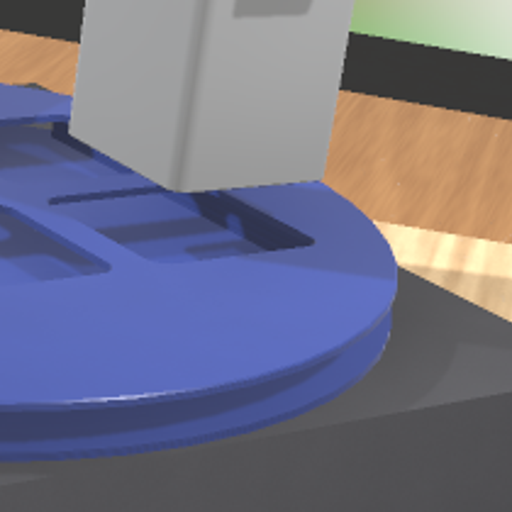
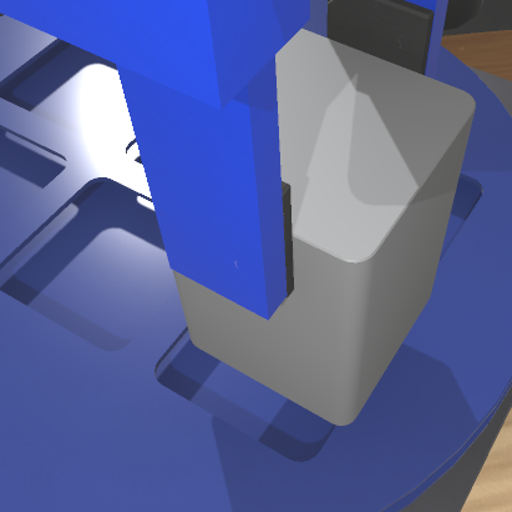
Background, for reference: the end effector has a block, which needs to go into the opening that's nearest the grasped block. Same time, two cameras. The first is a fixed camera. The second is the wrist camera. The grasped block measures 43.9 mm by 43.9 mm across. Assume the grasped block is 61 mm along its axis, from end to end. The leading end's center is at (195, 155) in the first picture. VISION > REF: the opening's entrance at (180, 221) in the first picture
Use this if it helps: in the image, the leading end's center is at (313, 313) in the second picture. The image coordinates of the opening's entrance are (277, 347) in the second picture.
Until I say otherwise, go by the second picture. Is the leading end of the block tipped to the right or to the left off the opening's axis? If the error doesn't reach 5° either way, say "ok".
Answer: ok

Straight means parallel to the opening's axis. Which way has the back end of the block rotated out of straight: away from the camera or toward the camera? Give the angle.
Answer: Toward the camera, 2°
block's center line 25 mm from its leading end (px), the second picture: (313, 250)

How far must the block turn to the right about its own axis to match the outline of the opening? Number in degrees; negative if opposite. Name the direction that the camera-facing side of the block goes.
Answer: 0
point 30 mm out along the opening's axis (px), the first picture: (196, 91)
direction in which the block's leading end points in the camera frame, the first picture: [-0.14, 0.89, 0.44]
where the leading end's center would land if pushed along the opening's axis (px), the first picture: (188, 209)
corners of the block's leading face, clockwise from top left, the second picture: (284, 215), (436, 288), (347, 432), (184, 340)
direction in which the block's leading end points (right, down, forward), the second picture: [0.00, 0.58, 0.82]

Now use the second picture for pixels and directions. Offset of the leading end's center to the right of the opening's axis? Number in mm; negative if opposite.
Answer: 9
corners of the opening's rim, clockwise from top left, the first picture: (38, 198), (201, 180), (325, 244), (158, 266)
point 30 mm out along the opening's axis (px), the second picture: (271, 276)

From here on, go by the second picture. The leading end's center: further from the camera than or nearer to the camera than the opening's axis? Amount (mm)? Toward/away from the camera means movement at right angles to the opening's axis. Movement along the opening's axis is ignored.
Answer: 1 mm further
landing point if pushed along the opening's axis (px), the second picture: (313, 341)

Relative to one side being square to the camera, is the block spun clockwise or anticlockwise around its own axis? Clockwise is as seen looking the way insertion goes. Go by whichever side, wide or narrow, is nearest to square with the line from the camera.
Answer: clockwise
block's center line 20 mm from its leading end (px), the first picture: (208, 69)
